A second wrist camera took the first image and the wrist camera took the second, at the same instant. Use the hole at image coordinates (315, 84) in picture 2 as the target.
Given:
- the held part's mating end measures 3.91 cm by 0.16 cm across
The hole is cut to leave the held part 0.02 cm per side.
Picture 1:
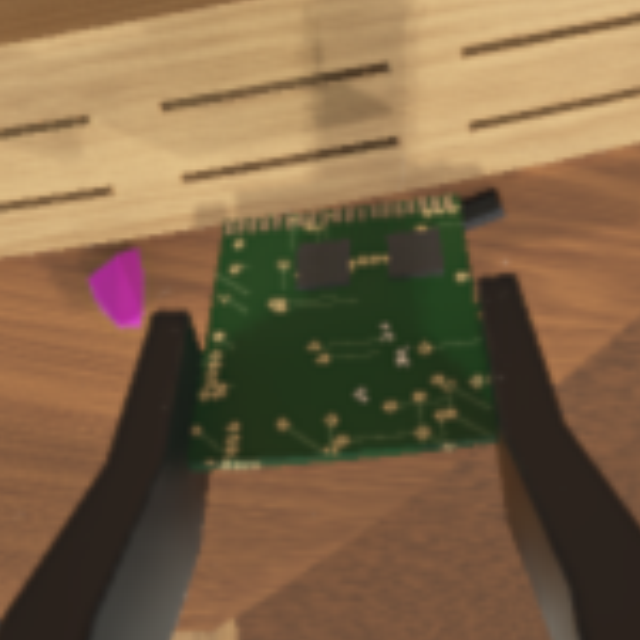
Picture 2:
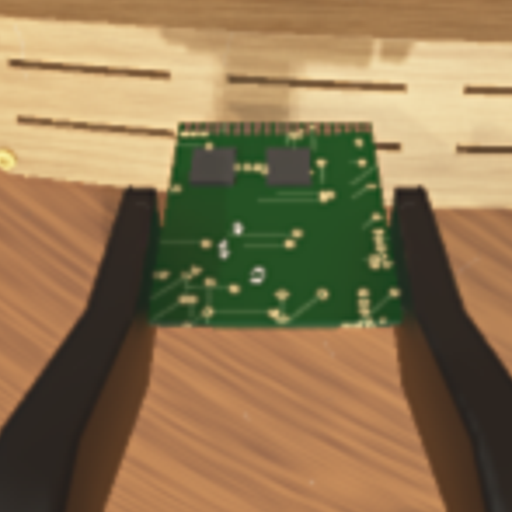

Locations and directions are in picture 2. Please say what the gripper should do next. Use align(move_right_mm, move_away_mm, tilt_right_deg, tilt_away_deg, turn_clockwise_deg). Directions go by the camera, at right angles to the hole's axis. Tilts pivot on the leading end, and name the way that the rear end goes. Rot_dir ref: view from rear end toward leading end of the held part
align(7.2, -1.1, -6, -3, 0)
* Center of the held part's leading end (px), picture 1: [340, 211]
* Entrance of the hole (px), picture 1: [290, 161]
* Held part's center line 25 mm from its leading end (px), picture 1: [340, 313]
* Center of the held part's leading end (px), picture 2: [275, 124]
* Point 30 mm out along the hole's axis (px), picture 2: [306, 164]
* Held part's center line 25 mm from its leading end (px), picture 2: [275, 208]
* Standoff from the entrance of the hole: 16.5 mm
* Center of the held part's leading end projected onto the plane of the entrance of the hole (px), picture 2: [282, 84]
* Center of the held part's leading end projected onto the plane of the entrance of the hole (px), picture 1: [330, 152]
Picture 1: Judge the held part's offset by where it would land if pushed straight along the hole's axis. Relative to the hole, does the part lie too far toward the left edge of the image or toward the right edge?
It lies too far toward the right edge.
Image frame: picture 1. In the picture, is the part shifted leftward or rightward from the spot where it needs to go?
It's shifted rightward.
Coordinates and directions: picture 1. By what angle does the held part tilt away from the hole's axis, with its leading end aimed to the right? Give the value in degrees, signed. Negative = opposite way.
+6
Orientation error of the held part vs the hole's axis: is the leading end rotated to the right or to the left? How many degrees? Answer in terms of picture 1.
6° right
